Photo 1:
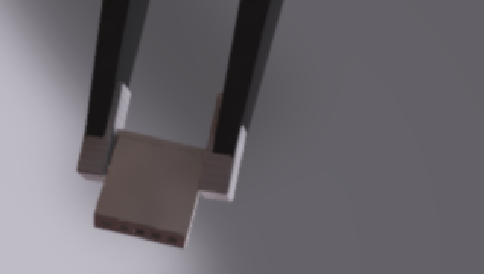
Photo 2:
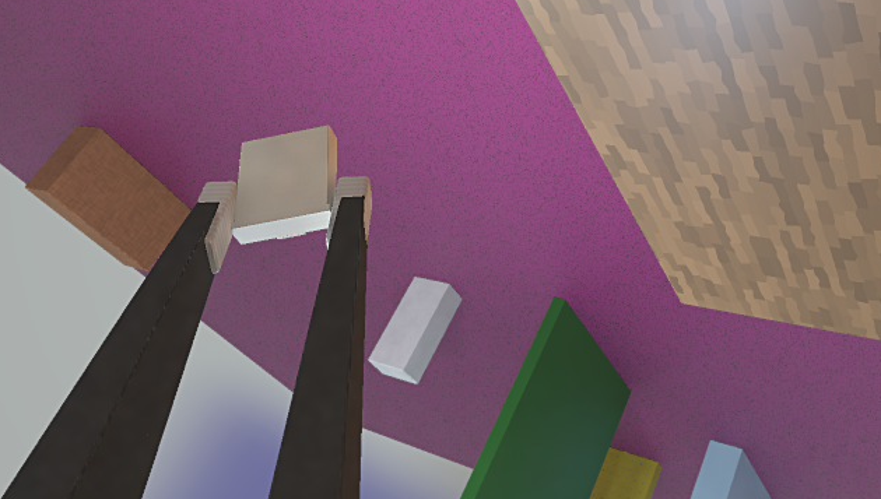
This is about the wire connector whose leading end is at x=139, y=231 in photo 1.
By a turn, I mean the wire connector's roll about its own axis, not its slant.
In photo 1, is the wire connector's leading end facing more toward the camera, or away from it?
Toward

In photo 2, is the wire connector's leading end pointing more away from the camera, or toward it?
Away

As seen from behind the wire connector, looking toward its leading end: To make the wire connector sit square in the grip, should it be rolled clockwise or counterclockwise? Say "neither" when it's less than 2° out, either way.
Clockwise

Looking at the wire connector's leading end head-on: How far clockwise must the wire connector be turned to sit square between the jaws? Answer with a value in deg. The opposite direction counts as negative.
-12
